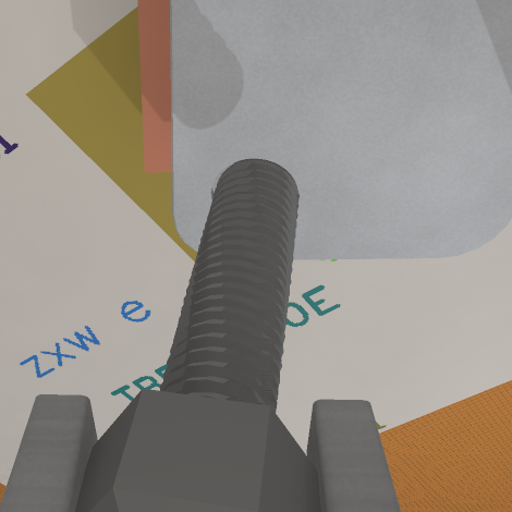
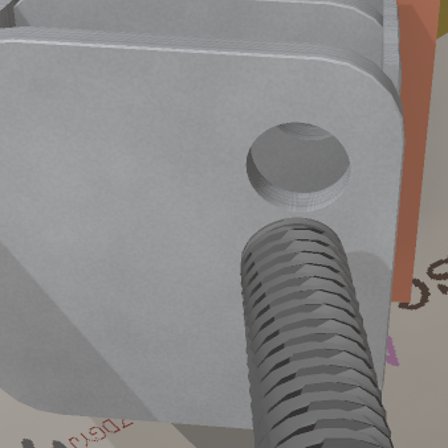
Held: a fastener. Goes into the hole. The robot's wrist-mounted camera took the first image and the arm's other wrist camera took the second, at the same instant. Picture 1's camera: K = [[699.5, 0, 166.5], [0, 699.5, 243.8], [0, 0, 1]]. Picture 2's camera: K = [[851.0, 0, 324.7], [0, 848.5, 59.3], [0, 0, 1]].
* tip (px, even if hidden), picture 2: (292, 257)
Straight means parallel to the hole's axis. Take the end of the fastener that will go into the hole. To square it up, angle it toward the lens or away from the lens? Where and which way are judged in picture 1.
Toward the lens
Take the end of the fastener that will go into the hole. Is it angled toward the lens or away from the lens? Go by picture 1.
Away from the lens
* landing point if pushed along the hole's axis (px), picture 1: (251, 158)
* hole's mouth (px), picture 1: (250, 191)
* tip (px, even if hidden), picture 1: (257, 192)
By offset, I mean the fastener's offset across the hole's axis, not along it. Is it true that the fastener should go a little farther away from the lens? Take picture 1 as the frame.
Yes
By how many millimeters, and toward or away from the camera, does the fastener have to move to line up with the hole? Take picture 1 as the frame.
10.2 mm away from the camera.
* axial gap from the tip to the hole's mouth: 14.7 mm
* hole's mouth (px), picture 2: (298, 168)
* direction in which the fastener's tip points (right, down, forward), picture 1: [0.20, -0.61, 0.77]
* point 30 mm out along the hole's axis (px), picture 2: (281, 264)
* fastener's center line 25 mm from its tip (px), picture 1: (244, 259)
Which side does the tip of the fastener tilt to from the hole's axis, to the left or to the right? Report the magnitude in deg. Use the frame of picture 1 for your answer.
11 deg right
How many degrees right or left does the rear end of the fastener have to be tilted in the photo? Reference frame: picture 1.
11° right.
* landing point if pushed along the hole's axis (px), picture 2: (299, 211)
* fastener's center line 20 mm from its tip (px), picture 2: (305, 336)
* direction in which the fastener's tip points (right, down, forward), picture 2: [-0.14, -0.45, 0.88]
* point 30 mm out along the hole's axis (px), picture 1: (262, 269)
